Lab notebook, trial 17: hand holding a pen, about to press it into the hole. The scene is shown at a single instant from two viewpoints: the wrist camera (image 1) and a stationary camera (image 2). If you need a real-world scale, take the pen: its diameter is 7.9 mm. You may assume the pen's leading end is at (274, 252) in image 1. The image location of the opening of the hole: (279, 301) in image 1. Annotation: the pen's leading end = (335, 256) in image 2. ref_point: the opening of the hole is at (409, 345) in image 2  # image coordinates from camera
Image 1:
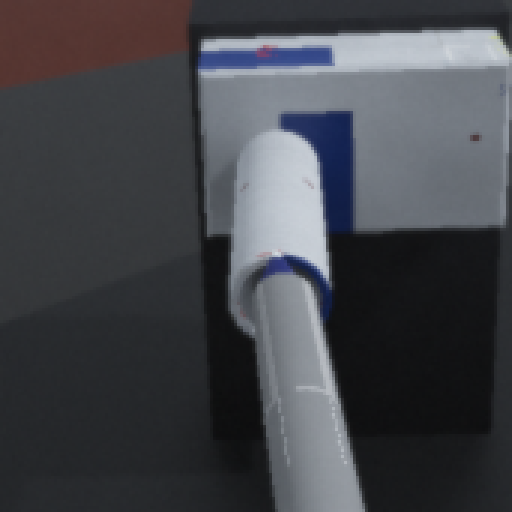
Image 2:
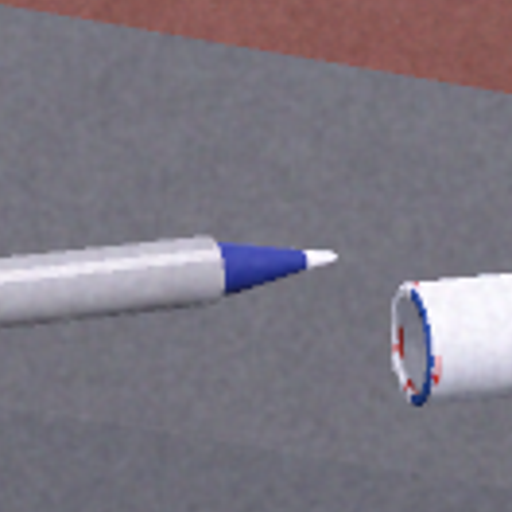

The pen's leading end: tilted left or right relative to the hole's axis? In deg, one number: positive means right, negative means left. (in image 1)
-4

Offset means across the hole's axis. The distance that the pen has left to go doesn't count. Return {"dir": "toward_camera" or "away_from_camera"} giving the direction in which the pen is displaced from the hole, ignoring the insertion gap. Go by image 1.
{"dir": "toward_camera"}

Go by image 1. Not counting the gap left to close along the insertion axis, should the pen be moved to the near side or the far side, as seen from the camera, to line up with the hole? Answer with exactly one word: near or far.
far

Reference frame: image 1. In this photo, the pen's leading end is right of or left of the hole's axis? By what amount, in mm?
left, 0.6 mm

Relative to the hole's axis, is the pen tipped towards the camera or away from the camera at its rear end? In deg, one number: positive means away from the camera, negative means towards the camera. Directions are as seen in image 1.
0

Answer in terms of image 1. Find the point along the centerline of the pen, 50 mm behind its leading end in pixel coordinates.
(310, 457)

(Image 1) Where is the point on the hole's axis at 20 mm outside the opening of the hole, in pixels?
(281, 370)

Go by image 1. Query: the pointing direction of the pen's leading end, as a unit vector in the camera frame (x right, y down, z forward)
[-0.05, -0.43, 0.90]

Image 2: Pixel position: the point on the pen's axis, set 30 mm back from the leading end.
(91, 283)

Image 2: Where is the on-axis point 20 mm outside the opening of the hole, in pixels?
(246, 362)

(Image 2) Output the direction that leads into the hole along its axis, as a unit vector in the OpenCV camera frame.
[0.92, -0.12, 0.37]

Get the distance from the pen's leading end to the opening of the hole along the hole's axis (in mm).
8.9 mm

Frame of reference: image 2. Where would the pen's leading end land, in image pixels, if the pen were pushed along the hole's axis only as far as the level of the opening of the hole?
(407, 250)

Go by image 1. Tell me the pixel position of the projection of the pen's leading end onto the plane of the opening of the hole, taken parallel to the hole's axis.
(274, 226)
